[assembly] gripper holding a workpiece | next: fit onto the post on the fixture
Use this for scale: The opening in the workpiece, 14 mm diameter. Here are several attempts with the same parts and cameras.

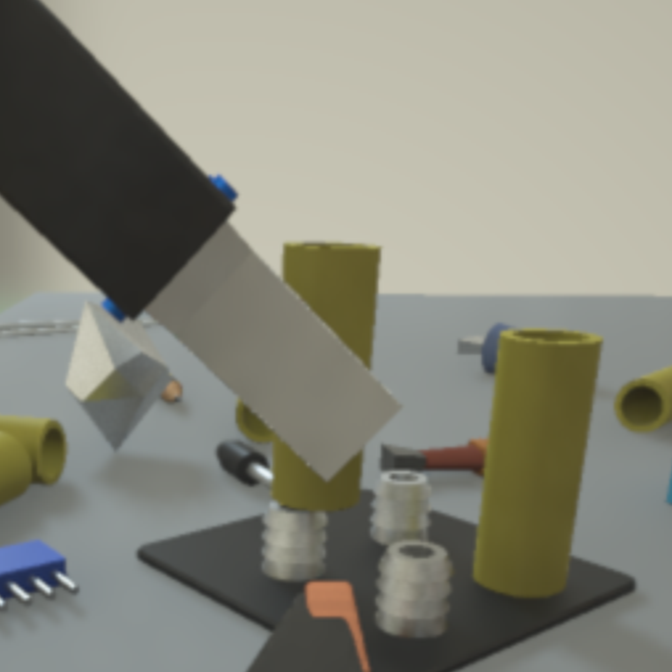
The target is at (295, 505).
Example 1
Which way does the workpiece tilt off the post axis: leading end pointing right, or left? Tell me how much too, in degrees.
left, 1 deg
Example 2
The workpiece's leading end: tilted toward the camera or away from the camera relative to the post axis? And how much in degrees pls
0 deg
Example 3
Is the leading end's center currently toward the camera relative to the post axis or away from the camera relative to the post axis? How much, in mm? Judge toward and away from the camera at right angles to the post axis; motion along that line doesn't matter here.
away, 1 mm
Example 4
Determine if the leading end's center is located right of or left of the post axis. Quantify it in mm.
right, 4 mm

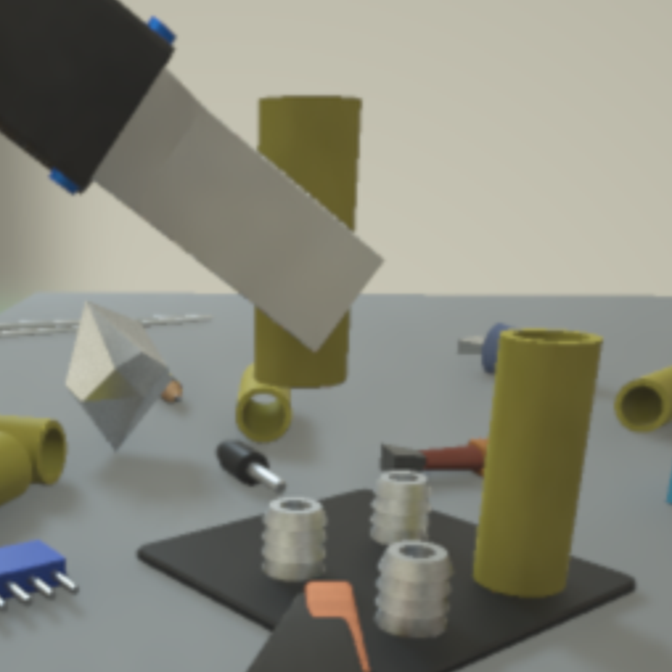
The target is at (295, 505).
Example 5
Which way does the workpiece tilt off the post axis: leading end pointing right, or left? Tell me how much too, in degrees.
0 deg
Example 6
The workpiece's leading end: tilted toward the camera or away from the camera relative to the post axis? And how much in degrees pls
0 deg
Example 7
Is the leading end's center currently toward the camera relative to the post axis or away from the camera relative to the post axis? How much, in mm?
0 mm
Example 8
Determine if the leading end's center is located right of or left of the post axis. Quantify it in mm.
0 mm

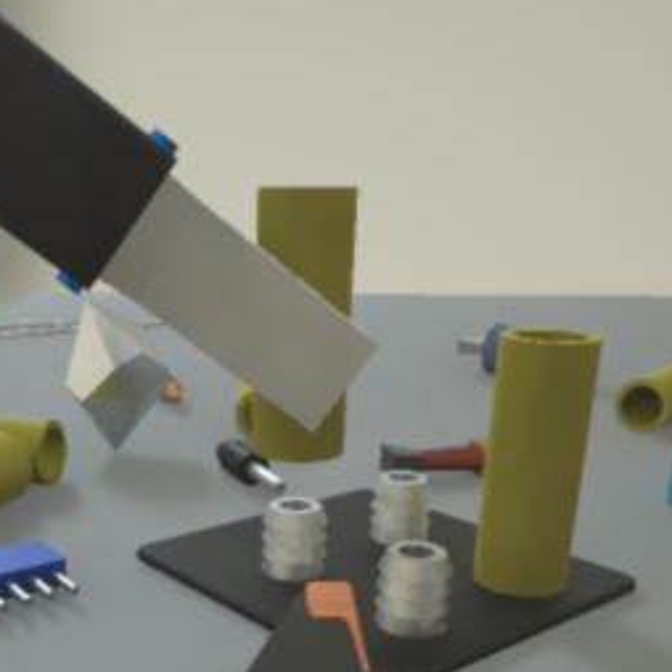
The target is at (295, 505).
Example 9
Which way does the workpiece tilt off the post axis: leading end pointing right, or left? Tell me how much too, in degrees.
0 deg
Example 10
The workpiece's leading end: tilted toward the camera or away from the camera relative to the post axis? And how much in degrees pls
0 deg
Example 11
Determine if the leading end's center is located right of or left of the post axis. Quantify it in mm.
0 mm

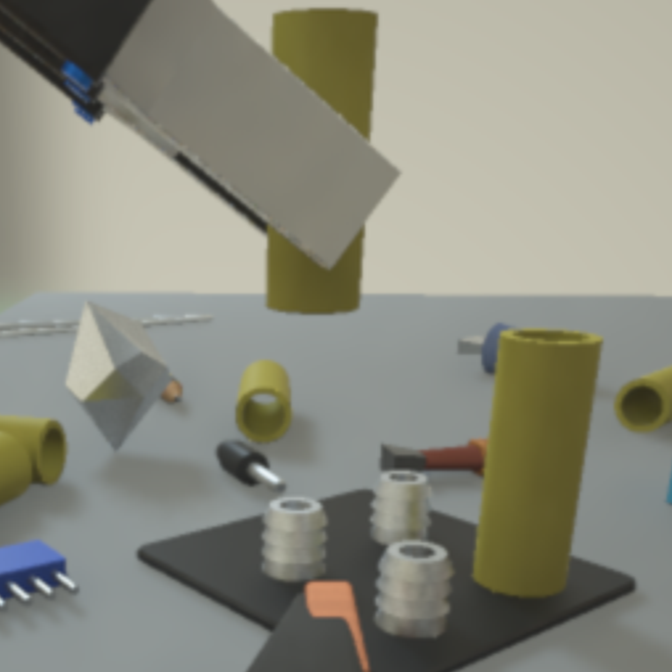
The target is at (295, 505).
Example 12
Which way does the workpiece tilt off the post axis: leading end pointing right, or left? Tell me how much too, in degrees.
0 deg
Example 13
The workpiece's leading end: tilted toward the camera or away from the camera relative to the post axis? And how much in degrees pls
away, 2 deg
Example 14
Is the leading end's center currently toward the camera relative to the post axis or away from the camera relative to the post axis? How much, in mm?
away, 4 mm
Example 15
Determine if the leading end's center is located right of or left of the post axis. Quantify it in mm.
right, 2 mm

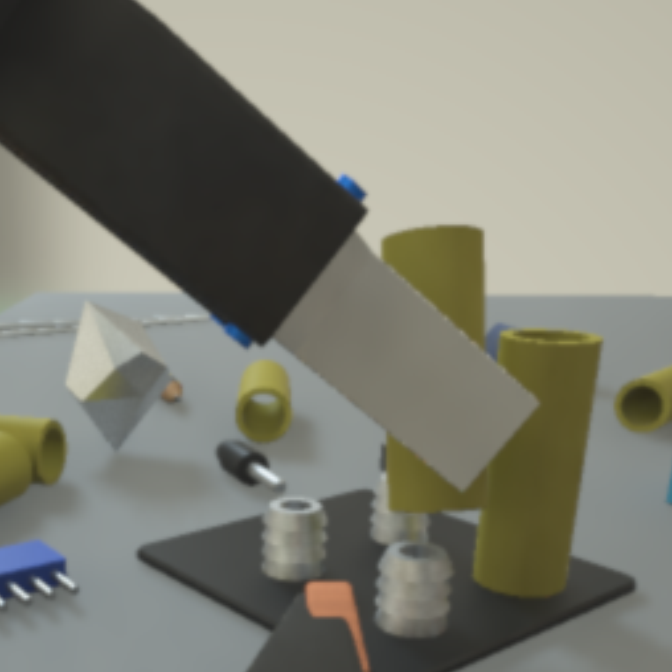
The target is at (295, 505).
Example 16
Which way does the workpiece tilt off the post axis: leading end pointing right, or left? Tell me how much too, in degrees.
right, 5 deg
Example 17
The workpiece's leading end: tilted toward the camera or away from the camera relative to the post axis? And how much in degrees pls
toward, 15 deg
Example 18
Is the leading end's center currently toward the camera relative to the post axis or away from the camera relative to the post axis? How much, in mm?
toward, 13 mm
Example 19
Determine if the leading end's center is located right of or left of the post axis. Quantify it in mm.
right, 28 mm

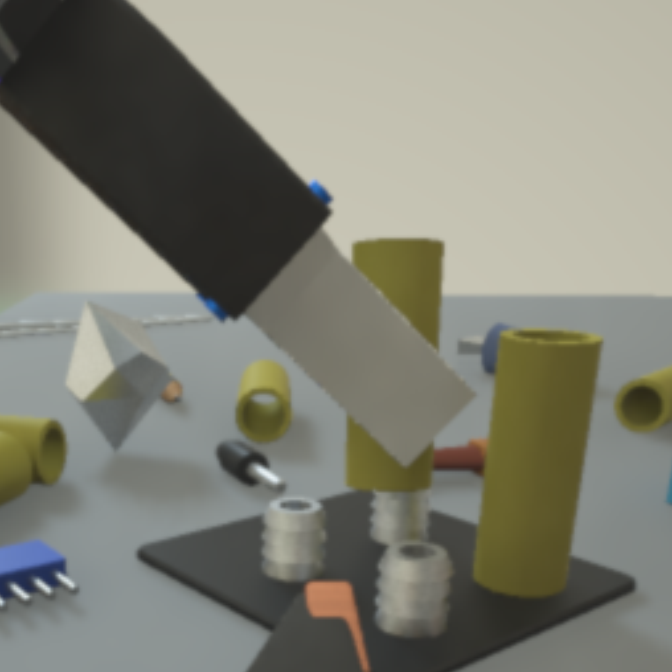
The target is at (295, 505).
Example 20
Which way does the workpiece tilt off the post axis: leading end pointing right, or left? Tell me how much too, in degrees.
right, 1 deg
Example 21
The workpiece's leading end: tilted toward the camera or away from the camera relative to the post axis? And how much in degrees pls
toward, 10 deg
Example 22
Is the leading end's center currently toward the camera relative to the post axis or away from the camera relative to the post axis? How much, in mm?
away, 11 mm
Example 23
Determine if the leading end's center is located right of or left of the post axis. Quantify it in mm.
right, 19 mm
